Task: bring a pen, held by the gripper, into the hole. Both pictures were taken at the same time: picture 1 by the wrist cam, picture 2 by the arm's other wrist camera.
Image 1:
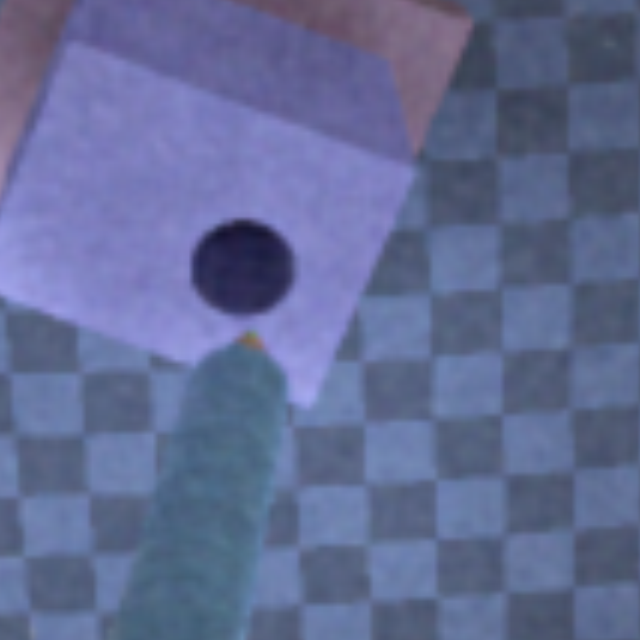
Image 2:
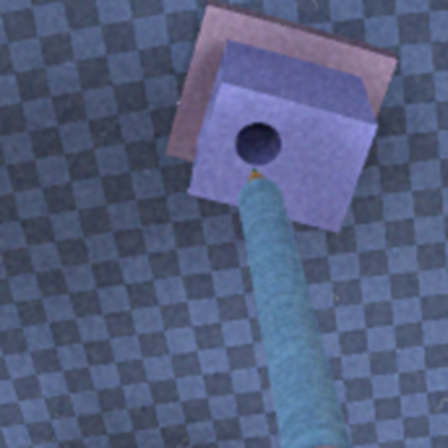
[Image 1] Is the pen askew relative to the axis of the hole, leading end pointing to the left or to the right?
Right
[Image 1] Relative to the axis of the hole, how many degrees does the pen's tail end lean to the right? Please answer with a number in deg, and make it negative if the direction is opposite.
-5
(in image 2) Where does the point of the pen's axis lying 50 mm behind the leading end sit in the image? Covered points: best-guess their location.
(274, 263)
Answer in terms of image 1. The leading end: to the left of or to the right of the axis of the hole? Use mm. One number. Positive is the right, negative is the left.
0.9
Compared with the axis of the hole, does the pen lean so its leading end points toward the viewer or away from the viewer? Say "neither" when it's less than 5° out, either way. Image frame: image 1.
neither
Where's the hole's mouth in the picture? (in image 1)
(243, 268)
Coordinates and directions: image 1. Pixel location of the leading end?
(252, 333)
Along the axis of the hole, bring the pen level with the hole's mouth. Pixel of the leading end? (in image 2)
(254, 143)
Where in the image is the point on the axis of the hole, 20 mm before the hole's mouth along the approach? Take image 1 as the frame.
(243, 332)
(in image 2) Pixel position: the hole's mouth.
(258, 144)
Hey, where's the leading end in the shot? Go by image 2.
(254, 170)
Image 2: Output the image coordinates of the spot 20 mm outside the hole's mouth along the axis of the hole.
(257, 170)
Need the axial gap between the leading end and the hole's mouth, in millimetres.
19.9 mm
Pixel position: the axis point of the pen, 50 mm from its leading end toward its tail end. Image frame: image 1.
(206, 524)
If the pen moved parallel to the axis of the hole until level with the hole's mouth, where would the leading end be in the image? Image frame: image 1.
(250, 269)
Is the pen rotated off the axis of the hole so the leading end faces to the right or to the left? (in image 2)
Left
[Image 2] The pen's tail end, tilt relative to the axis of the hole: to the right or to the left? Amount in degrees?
Right, 5°
